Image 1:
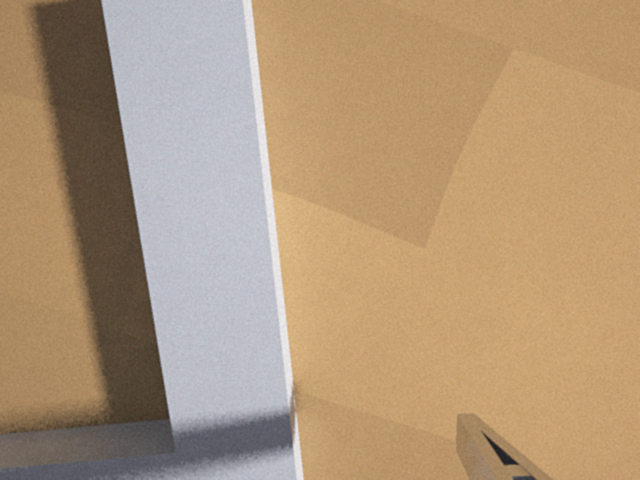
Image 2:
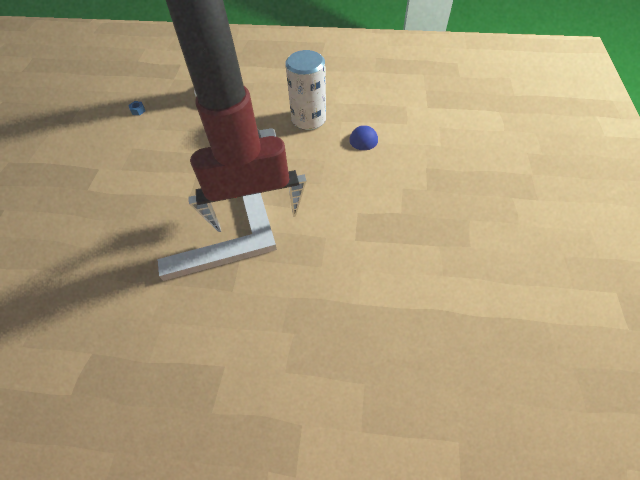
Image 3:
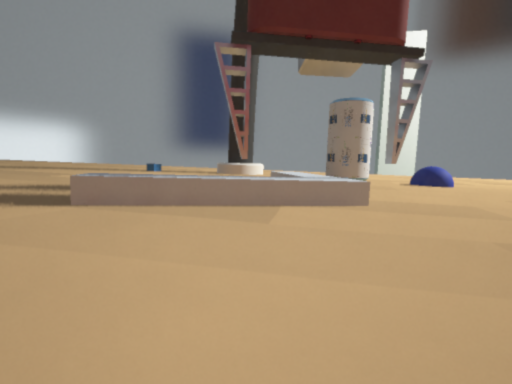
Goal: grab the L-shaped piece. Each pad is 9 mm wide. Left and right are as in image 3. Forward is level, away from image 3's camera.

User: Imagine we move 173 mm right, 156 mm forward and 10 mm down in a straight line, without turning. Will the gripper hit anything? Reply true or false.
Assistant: false
